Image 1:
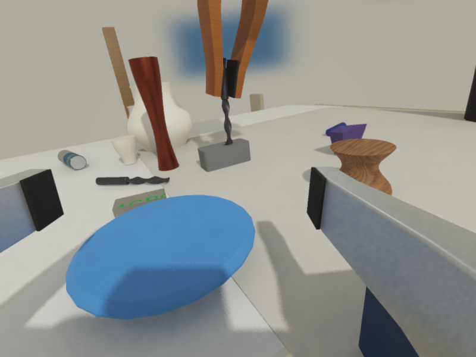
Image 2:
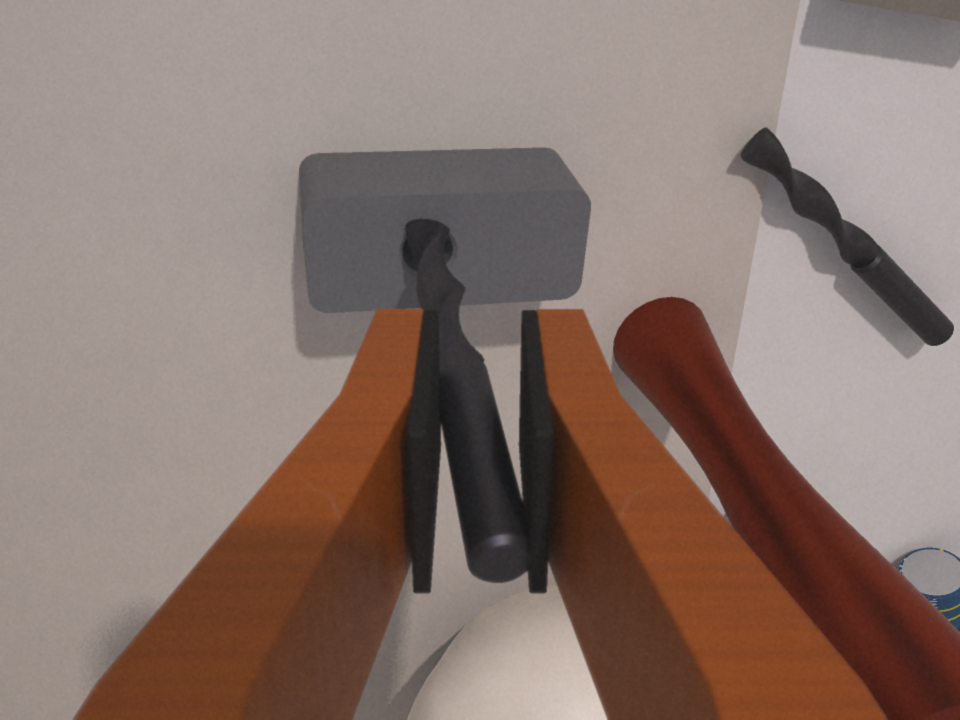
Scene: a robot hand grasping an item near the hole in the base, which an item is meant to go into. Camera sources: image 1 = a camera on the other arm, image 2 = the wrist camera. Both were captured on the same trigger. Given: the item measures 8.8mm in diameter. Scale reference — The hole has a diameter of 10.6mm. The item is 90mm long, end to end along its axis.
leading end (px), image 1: (229, 143)
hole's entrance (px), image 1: (227, 143)
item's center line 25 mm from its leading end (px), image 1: (227, 122)
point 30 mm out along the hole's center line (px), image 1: (223, 118)
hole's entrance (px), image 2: (428, 252)
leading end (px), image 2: (427, 227)
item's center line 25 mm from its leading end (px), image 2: (441, 293)
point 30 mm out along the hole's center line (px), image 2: (453, 328)
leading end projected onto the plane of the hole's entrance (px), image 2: (426, 225)
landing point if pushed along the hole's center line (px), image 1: (229, 144)
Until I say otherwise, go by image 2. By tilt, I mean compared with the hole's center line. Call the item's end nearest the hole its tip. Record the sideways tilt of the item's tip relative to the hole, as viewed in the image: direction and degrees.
Right, 3°
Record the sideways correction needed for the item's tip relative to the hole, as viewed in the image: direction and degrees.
Left, 3°
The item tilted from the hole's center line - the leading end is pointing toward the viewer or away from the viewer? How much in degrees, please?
1° toward
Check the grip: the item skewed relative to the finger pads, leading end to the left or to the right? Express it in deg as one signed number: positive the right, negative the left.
-9
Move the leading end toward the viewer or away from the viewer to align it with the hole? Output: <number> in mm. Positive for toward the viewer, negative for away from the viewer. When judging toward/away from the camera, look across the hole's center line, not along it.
-6.1
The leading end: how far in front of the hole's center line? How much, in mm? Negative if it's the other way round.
+6.1
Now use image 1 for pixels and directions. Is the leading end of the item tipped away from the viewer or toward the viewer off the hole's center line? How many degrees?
3° toward
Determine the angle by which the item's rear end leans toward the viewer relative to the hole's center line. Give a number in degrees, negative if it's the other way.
-3
